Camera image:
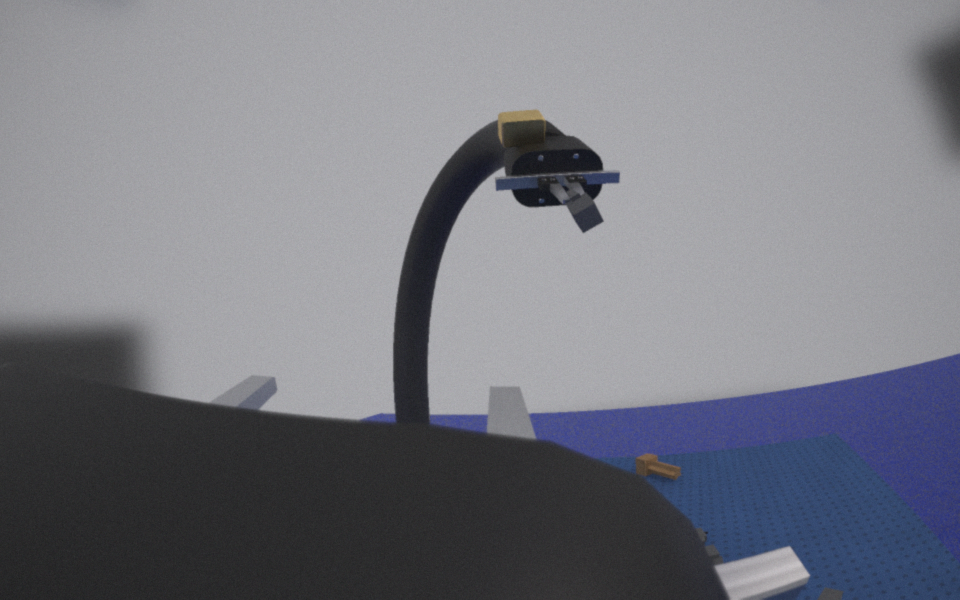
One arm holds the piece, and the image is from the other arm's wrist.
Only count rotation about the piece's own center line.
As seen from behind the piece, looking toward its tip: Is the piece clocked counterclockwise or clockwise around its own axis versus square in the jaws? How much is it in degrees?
Clockwise, 28 deg
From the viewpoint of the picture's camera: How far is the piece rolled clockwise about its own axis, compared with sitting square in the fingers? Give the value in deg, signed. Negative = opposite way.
-28
